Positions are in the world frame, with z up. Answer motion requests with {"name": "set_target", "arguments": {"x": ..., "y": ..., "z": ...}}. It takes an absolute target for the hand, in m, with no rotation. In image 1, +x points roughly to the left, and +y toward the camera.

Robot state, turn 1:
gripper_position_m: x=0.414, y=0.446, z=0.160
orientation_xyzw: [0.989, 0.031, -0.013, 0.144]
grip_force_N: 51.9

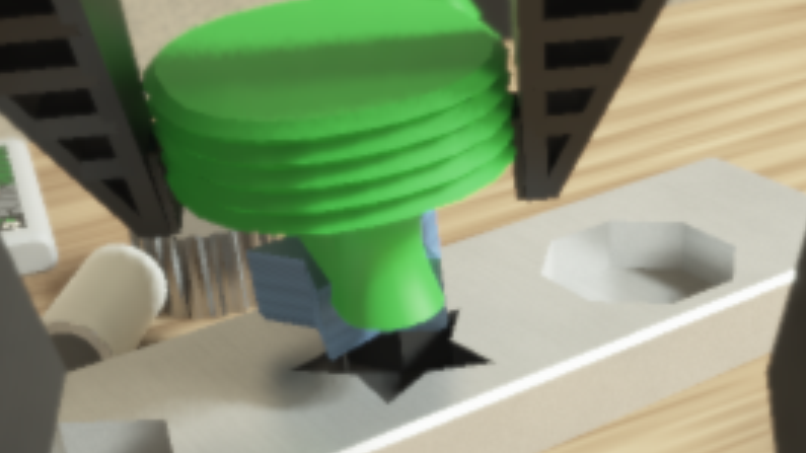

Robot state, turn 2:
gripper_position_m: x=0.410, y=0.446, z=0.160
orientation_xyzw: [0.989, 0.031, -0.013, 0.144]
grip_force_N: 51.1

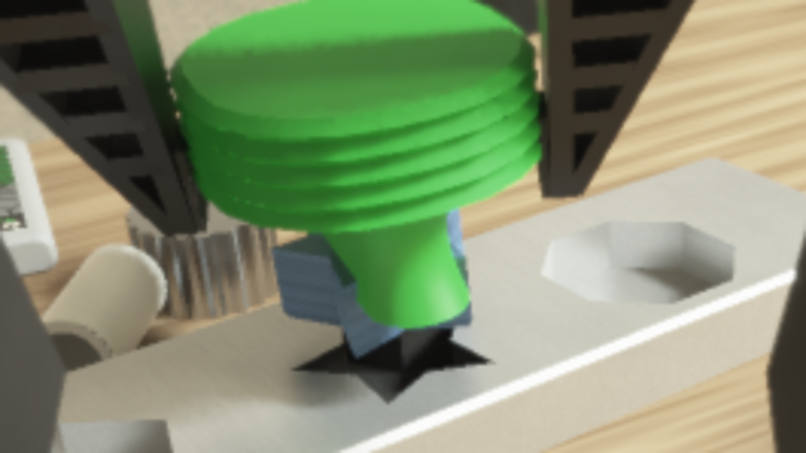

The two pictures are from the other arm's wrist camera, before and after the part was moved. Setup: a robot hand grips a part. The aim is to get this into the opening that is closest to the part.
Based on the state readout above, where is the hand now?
x=0.410, y=0.446, z=0.160

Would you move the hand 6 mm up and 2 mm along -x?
{"name": "set_target", "arguments": {"x": 0.408, "y": 0.446, "z": 0.166}}
